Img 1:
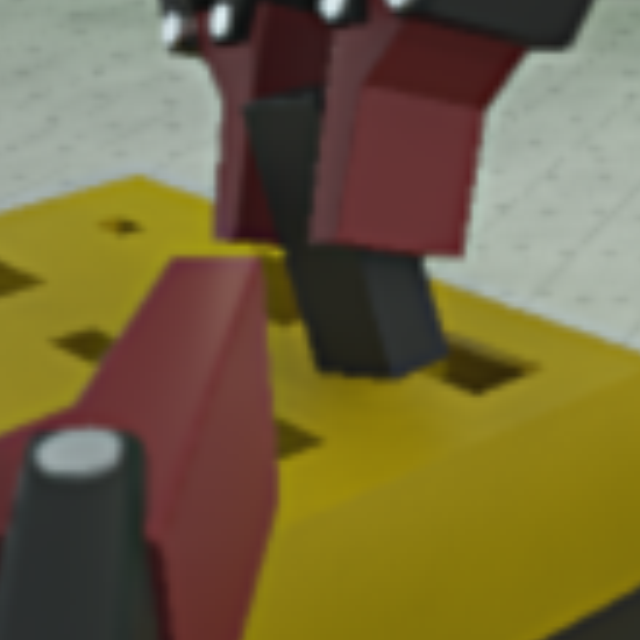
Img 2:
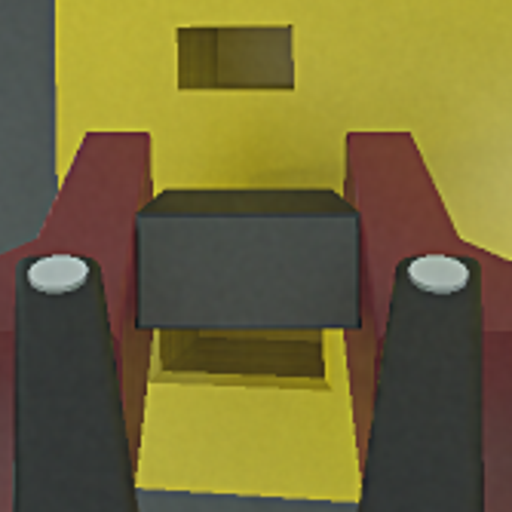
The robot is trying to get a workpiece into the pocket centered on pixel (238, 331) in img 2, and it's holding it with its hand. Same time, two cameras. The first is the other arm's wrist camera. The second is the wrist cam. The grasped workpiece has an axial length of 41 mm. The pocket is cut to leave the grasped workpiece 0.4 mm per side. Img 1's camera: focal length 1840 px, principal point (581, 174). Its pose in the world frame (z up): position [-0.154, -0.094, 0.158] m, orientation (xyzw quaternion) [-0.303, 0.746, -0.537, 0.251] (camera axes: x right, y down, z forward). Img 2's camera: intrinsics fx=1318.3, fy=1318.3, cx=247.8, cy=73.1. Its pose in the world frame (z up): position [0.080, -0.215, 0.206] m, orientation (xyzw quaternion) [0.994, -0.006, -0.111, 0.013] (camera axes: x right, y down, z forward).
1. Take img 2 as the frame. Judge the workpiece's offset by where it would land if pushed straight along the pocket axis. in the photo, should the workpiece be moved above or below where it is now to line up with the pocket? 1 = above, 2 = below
2
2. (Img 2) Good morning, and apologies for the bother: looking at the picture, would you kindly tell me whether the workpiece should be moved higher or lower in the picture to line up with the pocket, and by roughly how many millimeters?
Lower, by 12.7 mm
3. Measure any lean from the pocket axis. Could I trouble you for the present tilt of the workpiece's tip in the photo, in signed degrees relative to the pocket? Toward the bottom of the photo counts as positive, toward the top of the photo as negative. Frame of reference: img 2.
+4°
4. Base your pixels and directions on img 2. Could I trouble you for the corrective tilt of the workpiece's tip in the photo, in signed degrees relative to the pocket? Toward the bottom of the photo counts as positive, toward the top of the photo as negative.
-4°
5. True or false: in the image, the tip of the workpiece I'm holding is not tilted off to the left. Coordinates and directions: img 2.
False
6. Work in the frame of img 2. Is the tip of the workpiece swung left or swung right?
It's swung left.
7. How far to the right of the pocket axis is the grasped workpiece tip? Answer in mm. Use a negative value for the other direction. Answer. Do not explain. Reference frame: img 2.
1.9
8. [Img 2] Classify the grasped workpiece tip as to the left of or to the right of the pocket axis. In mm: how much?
right, 1.9 mm
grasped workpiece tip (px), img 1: (382, 366)
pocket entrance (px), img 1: (460, 361)
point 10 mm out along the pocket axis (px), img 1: (456, 298)
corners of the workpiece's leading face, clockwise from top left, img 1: (320, 374), (371, 351), (446, 357), (394, 382)
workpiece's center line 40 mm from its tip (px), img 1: (307, 98)
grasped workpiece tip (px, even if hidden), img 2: (248, 231)
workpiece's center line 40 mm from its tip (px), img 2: (248, 270)
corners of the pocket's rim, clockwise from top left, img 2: (156, 284), (321, 289), (322, 380), (157, 373)
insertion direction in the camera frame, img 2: [0.22, -0.03, 0.98]
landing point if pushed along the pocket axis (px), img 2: (253, 228)
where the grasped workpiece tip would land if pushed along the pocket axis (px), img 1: (384, 384)
